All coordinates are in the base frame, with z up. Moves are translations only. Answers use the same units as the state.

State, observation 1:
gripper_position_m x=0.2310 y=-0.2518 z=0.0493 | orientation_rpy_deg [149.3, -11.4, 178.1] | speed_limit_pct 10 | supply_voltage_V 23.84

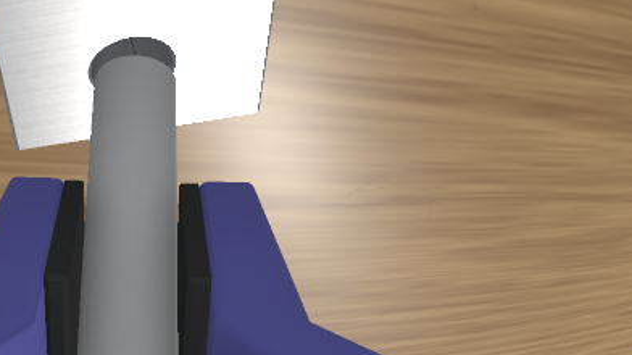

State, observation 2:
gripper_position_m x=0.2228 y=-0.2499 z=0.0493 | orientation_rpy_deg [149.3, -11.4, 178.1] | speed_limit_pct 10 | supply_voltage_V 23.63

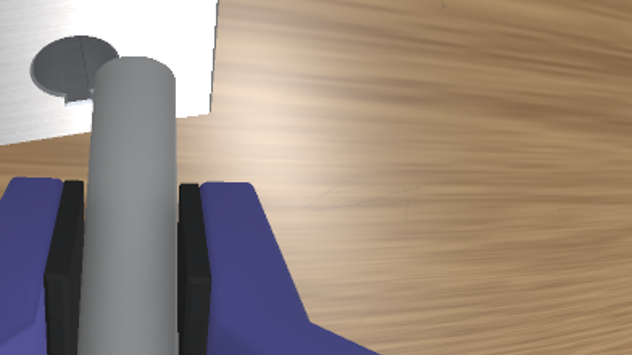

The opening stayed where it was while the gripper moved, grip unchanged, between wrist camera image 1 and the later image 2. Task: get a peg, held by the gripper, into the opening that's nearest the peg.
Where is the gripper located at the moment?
x=0.2228 y=-0.2499 z=0.0493
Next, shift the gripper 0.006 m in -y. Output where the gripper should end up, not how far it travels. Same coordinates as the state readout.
x=0.2228 y=-0.2559 z=0.0493
